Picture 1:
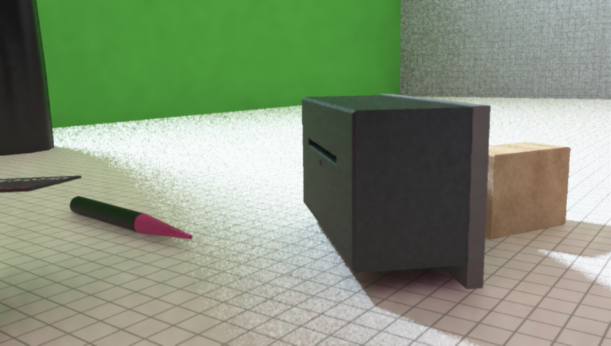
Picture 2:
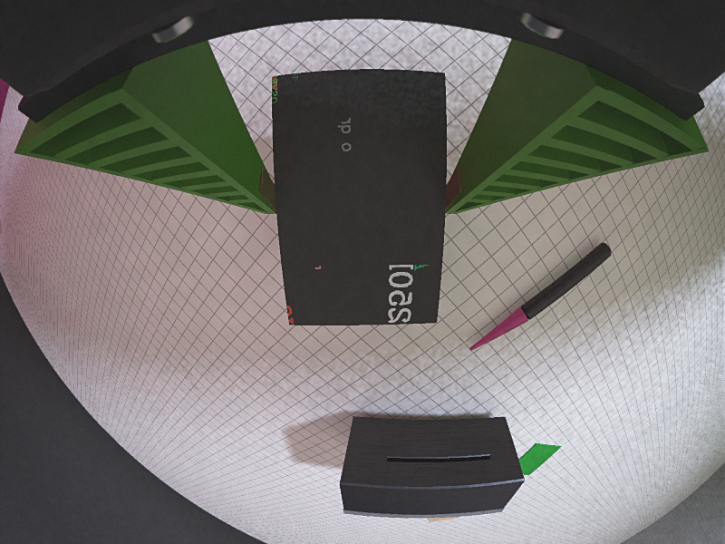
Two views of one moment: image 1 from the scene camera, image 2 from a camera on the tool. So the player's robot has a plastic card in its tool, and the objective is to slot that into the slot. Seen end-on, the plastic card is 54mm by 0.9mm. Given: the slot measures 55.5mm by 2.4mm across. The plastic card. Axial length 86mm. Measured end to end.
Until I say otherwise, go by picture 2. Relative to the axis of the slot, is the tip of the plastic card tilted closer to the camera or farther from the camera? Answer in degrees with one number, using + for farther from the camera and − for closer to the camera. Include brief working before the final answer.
If it were straight, the plastic card would be seen about 60° from end-on
It's seen about 60° from end-on
Its rear end leans 60 - 60 = 0°
Final answer: 0
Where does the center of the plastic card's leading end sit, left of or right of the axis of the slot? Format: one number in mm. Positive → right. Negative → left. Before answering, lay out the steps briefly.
Tip at [362, 324], slot at [440, 459]
Gap along the axis ≈ 82.8 mm
Pushed straight in, it lands at [365, 456]
Its miss has a component of 74.9 px left
Scale that way ≈ 1.9 px/mm
Offset = 74.9 / 1.9 = 39.4 mm
Final answer: -39.4
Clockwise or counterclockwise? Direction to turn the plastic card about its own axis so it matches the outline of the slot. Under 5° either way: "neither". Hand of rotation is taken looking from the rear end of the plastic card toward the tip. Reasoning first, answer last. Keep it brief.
Across its tip, its midline runs from [293, 324] to [432, 322]
Matched to the slot, that would run from [295, 320] to [434, 327]
So it's rolled about 7° counterclockwise
Final answer: Clockwise
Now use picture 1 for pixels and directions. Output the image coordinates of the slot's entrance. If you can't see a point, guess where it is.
[320, 150]
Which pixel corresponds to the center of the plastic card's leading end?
[60, 182]
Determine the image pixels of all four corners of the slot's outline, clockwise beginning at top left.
[308, 138], [336, 157], [336, 164], [308, 144]
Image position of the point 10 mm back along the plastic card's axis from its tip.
[22, 183]
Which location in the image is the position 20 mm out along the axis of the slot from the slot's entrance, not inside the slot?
[267, 152]
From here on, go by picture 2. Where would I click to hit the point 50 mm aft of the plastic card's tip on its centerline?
[360, 180]
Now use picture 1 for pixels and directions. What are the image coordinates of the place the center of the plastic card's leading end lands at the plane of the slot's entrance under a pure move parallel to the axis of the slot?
[344, 169]
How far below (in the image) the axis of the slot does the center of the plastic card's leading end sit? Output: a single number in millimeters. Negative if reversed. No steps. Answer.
6.9
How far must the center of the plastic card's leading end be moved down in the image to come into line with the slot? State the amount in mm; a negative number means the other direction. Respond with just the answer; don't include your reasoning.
-6.9
